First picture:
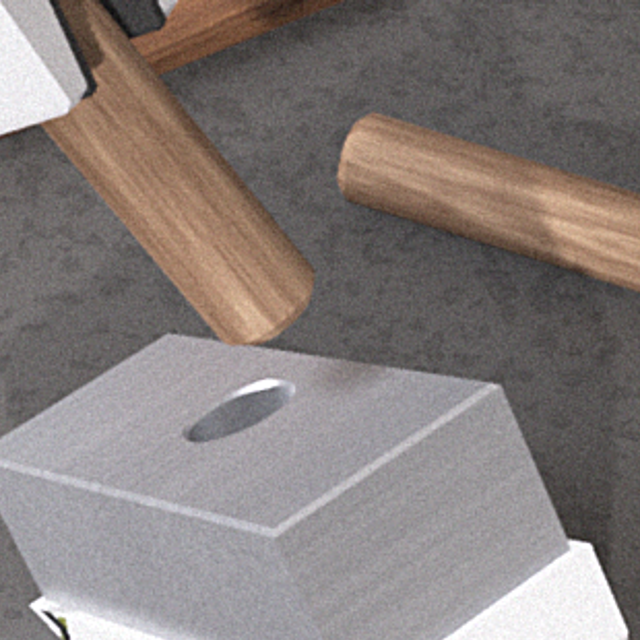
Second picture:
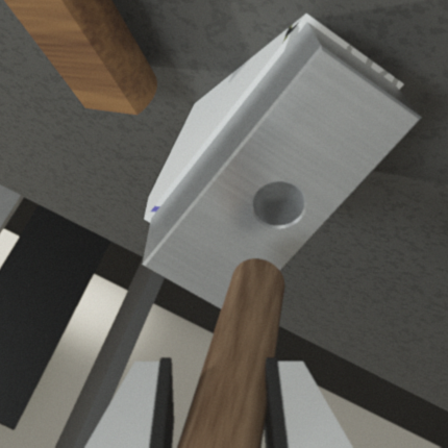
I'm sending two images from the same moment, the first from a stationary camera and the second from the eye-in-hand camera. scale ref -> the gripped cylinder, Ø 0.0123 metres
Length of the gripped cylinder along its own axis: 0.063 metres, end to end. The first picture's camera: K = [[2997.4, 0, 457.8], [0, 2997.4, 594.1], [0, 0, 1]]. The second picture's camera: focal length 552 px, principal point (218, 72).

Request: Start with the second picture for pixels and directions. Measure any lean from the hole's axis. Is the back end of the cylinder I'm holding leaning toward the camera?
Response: Yes.

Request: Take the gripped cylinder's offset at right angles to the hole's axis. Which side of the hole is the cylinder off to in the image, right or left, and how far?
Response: Left, 7 mm

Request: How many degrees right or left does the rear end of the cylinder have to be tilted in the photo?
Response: 10.0° right.

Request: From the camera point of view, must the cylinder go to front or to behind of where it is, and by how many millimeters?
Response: To front, 12 mm

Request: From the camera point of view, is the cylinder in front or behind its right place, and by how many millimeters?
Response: Behind, 12 mm

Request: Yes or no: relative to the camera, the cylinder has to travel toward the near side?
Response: Yes
